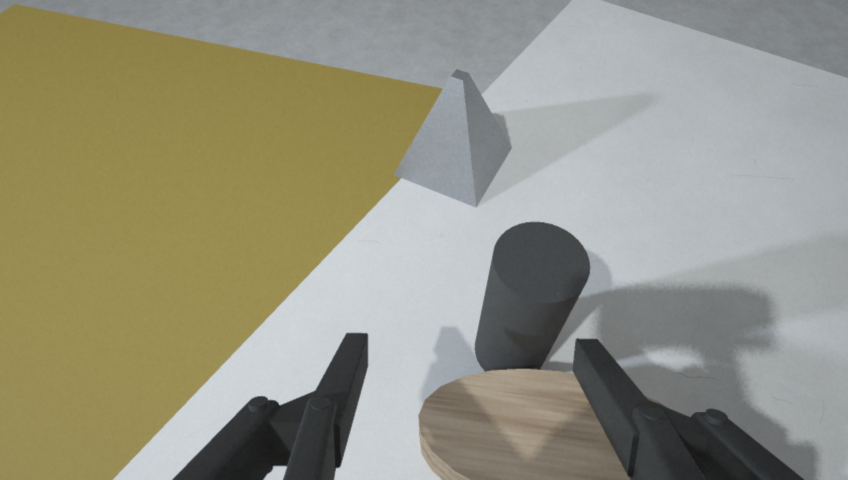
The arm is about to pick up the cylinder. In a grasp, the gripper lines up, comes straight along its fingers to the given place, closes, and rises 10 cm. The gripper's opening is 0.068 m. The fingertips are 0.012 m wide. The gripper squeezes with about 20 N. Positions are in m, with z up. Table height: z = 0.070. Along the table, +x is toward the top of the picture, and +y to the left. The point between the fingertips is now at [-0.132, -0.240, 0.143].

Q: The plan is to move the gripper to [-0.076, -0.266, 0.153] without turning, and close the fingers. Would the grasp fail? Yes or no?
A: Yes
